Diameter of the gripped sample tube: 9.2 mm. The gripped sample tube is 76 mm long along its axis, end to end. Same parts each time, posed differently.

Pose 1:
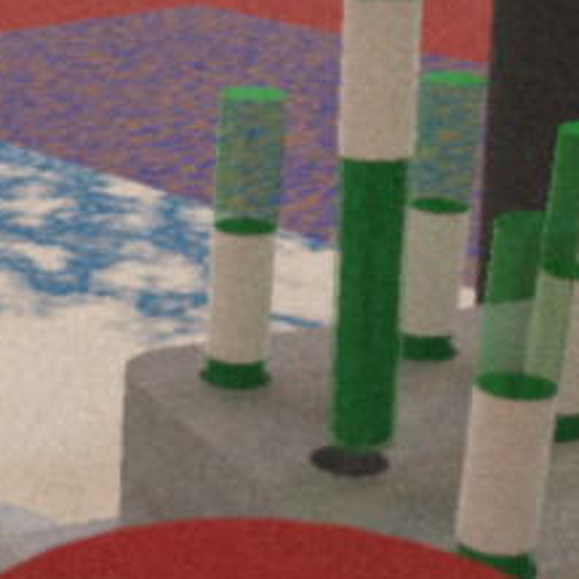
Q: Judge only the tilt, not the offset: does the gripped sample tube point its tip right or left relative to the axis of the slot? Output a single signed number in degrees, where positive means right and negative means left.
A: 3

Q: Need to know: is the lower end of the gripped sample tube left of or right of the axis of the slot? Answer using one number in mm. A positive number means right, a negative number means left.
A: 1.5

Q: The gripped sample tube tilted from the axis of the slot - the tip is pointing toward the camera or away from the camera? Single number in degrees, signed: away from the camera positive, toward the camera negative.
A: -5

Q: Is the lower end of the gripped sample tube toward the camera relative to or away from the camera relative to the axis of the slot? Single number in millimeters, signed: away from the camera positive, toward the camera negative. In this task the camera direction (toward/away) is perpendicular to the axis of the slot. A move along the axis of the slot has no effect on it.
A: -0.5
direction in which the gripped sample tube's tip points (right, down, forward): [0.01, 0.94, 0.35]

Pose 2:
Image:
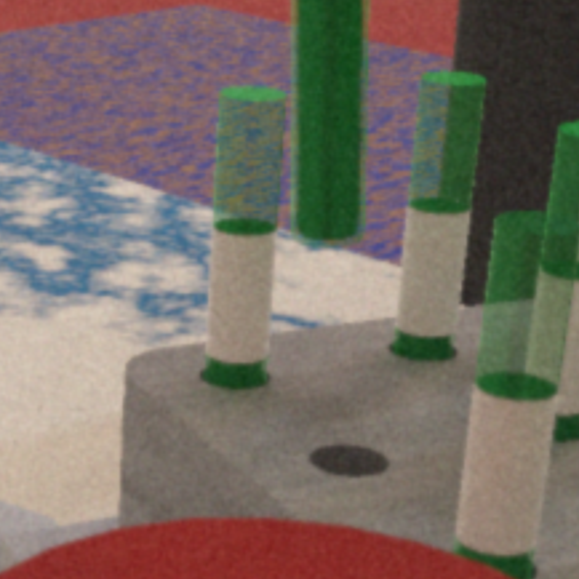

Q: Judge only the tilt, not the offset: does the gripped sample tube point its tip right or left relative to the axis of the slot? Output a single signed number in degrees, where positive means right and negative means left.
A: 4

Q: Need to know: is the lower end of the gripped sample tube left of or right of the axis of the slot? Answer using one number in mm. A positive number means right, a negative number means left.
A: -5.3

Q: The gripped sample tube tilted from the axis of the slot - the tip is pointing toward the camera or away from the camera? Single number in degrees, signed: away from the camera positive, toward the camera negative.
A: -1

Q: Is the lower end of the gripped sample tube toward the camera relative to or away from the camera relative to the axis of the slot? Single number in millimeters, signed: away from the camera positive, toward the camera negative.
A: 0.4
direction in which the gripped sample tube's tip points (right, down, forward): [0.04, 0.91, 0.41]
